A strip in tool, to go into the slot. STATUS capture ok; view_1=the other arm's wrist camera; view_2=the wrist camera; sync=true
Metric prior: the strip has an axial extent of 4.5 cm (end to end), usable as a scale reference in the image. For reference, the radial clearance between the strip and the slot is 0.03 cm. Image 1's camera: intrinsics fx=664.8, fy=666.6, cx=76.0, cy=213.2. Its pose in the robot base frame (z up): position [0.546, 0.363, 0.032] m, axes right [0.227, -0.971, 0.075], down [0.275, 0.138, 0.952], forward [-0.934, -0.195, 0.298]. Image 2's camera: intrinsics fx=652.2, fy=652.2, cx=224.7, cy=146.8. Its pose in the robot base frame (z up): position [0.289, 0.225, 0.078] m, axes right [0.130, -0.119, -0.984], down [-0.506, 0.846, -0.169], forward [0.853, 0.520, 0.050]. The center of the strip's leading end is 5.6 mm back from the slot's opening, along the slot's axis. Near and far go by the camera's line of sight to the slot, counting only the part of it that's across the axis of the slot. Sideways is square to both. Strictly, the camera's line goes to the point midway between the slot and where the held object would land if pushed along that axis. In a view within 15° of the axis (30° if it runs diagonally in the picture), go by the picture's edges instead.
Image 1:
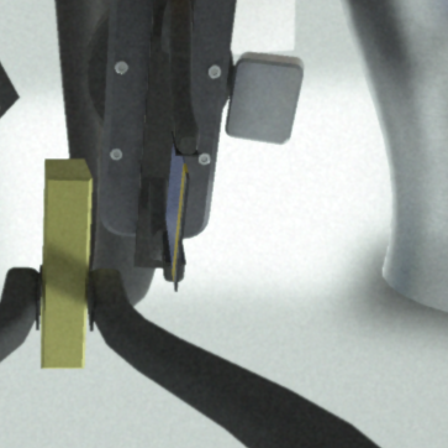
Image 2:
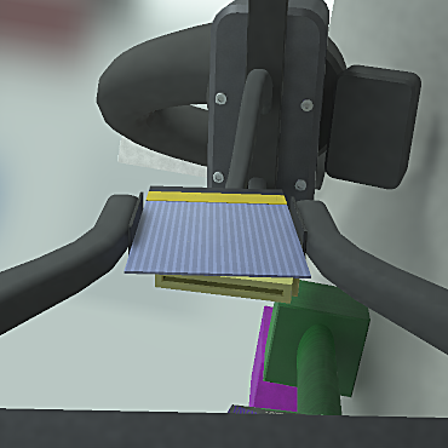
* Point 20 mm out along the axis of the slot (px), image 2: [206, 335]
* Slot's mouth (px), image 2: [222, 285]
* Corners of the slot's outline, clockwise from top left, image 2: [162, 276], [283, 290], [282, 295], [163, 281]
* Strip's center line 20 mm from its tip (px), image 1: [176, 204]
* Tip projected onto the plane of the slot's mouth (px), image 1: [187, 244]
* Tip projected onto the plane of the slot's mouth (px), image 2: [220, 179]
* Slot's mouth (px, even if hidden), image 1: [60, 237]
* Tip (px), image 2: [216, 189]
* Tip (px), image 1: [181, 237]
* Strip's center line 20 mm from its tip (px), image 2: [216, 220]

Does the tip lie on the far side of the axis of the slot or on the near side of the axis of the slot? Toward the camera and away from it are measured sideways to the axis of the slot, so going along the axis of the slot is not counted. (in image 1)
Far side

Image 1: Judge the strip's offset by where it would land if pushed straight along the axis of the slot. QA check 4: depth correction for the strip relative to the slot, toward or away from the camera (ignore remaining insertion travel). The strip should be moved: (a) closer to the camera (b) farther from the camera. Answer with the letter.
a

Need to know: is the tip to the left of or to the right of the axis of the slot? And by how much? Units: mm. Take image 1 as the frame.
25.1 mm right

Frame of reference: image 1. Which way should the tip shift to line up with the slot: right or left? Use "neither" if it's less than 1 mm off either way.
Left

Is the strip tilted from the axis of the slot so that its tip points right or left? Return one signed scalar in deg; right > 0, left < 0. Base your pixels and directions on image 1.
-11

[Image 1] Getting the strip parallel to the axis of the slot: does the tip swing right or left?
Right
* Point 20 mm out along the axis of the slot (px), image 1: [58, 215]

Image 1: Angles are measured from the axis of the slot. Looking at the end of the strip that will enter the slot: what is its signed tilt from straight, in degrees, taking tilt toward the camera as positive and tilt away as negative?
-6°

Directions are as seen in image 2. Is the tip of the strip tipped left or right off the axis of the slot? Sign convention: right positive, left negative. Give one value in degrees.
-8

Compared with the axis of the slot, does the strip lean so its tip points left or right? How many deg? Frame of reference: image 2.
8° left
